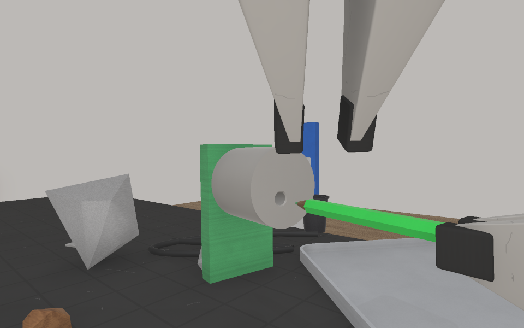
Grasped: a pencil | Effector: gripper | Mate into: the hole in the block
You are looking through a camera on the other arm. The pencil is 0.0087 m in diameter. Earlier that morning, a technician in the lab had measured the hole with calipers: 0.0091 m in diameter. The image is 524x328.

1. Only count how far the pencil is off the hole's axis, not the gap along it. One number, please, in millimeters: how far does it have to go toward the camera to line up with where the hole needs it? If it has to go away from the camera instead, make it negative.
-5.2 mm

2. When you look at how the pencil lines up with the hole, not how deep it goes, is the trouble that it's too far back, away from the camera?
No

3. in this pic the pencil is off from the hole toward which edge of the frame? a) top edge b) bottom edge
b

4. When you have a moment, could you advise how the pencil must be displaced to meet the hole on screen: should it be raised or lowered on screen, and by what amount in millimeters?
Raised, 1.0 mm

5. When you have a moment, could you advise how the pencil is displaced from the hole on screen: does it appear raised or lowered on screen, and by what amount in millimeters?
Lowered, 1.0 mm
